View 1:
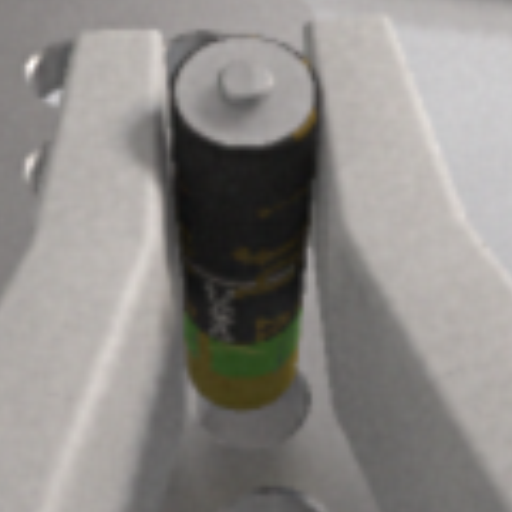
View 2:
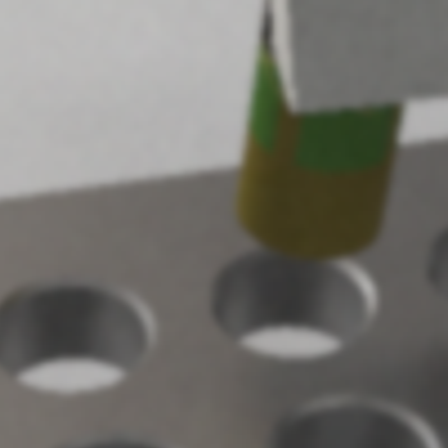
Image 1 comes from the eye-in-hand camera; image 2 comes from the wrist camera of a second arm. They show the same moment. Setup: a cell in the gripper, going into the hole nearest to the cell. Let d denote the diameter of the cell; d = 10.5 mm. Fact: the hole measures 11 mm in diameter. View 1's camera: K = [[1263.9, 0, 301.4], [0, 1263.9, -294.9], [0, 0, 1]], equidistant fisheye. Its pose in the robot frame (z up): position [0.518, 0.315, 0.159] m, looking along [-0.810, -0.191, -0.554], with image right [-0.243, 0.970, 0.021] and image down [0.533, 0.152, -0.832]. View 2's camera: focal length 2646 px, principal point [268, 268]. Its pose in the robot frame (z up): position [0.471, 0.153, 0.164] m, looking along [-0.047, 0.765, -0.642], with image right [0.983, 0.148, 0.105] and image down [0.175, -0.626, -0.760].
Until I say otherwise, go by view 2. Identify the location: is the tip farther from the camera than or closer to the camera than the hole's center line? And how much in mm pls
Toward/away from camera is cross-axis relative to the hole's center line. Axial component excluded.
closer, 0.5 mm

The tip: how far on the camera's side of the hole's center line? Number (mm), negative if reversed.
0.5

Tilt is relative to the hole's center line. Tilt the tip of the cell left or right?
Right

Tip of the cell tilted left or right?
Left
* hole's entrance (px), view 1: [250, 398]
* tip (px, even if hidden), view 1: [241, 363]
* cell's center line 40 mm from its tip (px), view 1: [244, 124]
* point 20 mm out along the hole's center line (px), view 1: [245, 290]
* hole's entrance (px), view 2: [292, 299]
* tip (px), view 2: [308, 217]
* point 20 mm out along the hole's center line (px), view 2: [302, 79]
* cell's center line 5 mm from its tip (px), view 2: [317, 161]
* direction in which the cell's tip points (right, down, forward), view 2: [-0.13, 0.77, 0.62]
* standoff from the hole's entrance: 8.2 mm
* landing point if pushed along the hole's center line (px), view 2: [303, 304]
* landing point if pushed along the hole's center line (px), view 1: [243, 404]

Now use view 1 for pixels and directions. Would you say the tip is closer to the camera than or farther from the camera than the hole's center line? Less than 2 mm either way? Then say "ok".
ok

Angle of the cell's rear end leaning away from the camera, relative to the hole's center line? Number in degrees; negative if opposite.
-6

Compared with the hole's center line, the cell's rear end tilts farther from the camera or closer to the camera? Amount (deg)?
closer, 6°
